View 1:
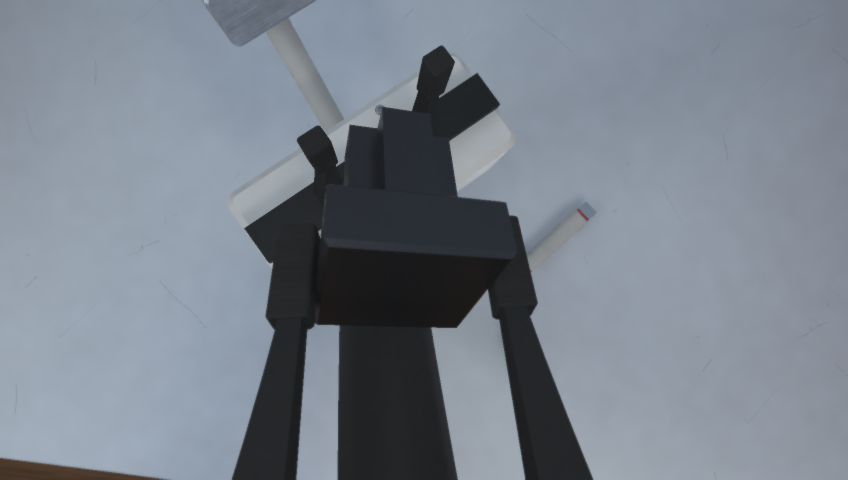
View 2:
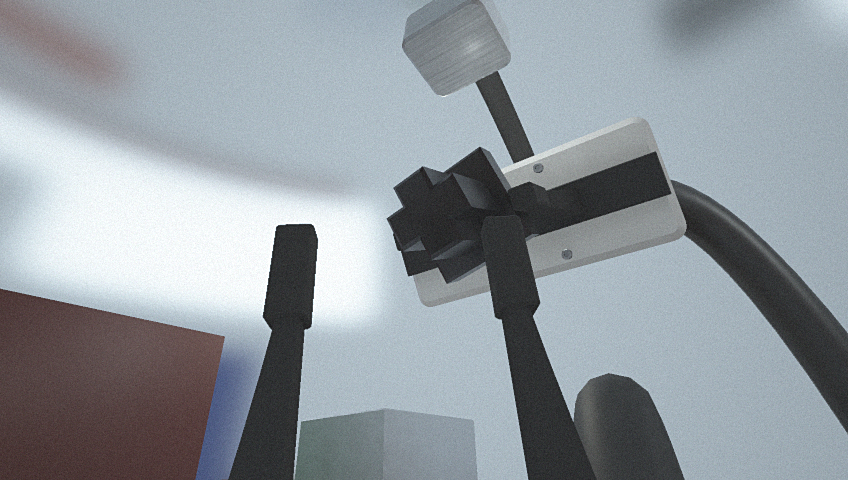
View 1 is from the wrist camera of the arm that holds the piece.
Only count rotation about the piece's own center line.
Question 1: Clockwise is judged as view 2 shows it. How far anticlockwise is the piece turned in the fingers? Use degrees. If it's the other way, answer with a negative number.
13

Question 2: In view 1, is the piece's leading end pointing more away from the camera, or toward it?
Away

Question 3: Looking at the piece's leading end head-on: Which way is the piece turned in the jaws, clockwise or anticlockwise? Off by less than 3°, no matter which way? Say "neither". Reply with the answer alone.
Anticlockwise
